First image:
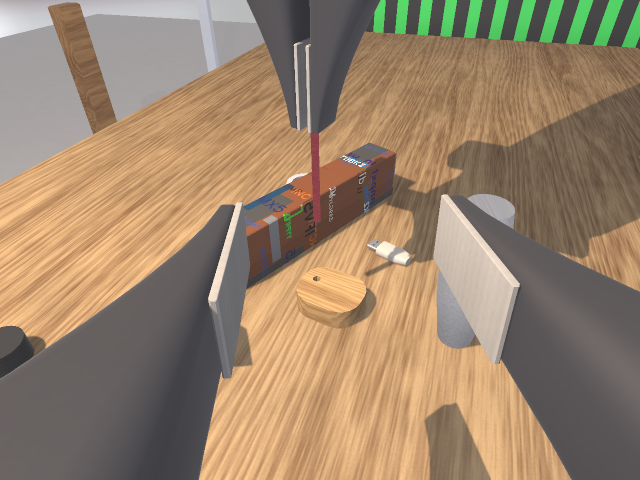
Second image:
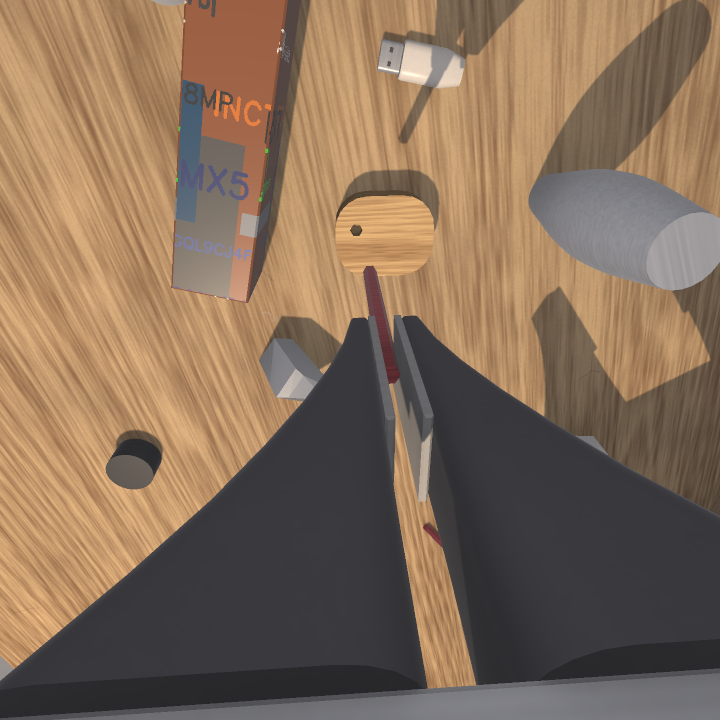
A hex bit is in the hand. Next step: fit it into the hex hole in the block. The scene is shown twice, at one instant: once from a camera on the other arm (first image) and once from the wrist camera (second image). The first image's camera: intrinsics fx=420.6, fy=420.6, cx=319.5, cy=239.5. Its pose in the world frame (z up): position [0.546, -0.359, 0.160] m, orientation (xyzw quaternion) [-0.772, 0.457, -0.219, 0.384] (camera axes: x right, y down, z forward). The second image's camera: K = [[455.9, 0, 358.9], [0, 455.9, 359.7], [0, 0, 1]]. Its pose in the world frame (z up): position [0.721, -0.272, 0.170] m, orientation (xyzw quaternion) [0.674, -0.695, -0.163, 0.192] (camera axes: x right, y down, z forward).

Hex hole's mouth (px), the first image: x=316, y=278
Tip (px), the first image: x=317, y=220
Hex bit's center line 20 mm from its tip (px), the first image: x=315, y=182
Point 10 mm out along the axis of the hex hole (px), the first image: x=316, y=264
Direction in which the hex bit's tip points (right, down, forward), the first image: [0.02, 0.80, 0.60]
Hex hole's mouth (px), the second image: x=356, y=230
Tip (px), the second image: x=369, y=271
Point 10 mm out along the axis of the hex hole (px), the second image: x=357, y=237
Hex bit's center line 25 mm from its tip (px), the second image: x=376, y=305
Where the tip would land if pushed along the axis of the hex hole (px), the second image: x=362, y=236
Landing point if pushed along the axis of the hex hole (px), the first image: x=318, y=282

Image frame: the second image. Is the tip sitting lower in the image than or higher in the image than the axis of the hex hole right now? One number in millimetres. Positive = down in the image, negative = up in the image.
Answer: 2

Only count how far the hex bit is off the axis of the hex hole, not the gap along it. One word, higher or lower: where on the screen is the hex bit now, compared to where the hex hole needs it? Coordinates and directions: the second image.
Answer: lower
